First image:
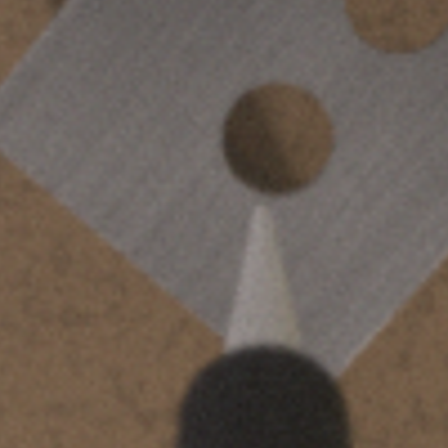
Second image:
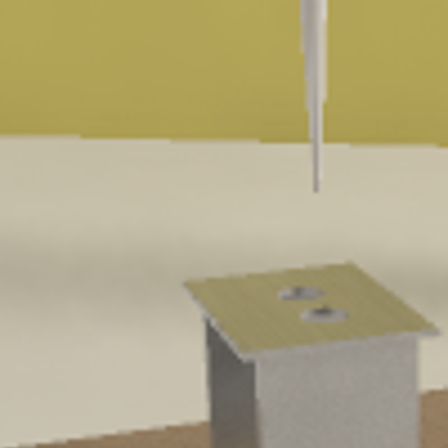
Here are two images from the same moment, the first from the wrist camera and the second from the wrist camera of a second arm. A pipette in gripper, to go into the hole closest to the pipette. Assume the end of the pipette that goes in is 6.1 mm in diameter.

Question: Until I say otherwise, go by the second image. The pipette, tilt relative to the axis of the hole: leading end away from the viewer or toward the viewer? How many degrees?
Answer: 0.0 degrees

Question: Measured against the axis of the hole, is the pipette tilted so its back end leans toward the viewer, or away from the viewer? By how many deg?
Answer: 0.0 degrees
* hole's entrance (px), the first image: [277, 139]
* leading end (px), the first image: [262, 213]
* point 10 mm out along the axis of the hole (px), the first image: [278, 167]
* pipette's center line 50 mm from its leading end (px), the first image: [263, 436]
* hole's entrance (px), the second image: [323, 315]
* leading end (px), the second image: [317, 192]
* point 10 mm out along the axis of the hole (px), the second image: [322, 264]
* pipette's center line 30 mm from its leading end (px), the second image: [313, 25]
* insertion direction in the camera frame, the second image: [0.04, 0.92, 0.38]
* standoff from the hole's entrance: 24 mm
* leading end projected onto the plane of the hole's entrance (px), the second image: [320, 317]
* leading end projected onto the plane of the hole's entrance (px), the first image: [262, 141]

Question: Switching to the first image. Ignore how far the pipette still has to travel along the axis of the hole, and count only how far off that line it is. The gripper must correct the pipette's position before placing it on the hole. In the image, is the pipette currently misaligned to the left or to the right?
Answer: To the left

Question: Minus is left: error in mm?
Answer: -1 mm
